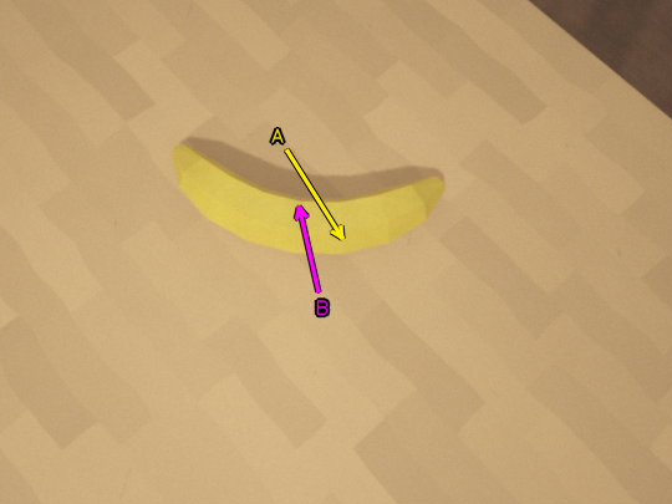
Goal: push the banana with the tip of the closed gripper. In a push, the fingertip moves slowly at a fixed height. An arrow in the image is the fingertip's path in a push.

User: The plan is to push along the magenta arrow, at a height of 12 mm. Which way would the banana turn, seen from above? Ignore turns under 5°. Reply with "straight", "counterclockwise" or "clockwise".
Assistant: straight
